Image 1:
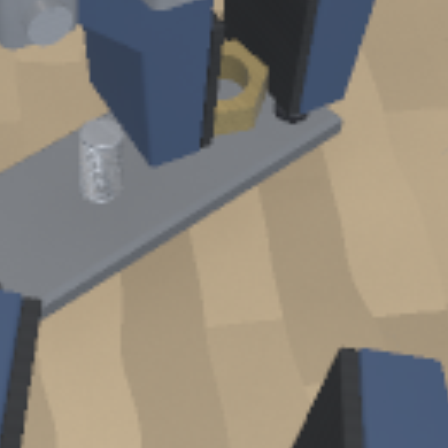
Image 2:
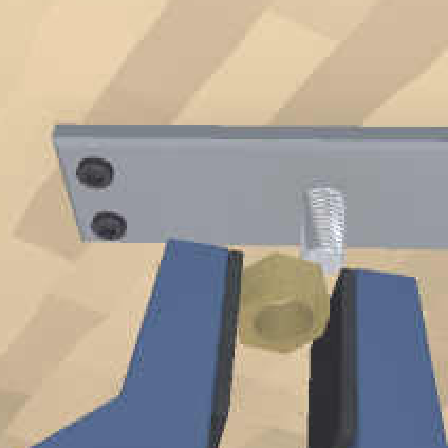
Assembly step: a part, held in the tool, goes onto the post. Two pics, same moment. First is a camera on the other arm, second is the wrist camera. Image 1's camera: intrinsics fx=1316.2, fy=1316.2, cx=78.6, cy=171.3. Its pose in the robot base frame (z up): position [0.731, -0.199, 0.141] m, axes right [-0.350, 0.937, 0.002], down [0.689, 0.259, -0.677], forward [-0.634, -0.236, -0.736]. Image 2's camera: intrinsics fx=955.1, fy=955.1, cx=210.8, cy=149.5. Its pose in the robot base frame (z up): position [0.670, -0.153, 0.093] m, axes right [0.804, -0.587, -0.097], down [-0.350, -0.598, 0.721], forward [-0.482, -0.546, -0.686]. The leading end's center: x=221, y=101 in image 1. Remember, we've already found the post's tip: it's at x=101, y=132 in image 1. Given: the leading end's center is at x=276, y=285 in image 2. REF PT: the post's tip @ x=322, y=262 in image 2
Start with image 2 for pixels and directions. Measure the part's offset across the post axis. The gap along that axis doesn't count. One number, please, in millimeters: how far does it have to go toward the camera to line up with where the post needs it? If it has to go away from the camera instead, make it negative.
-16.5 mm
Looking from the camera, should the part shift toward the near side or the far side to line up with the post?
Far side
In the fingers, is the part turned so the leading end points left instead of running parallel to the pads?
yes
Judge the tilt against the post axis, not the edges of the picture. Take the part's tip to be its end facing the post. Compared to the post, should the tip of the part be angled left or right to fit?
Right.
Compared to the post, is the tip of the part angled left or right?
Left.
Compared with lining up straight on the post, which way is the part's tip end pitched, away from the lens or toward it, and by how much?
Away from the lens, 6°
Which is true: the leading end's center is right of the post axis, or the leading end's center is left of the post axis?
left
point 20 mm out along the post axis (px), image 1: x=103, y=17
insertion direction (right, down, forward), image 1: [0.00, 0.68, 0.74]
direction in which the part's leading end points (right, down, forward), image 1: [0.09, 0.51, 0.85]
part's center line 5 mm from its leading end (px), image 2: x=283, y=320
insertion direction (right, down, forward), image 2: [0.10, -0.72, 0.69]
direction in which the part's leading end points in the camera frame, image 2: [-0.09, -0.64, 0.76]
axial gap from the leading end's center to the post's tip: 1.58 cm
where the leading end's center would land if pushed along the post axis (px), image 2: x=283, y=177
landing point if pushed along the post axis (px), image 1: x=211, y=189
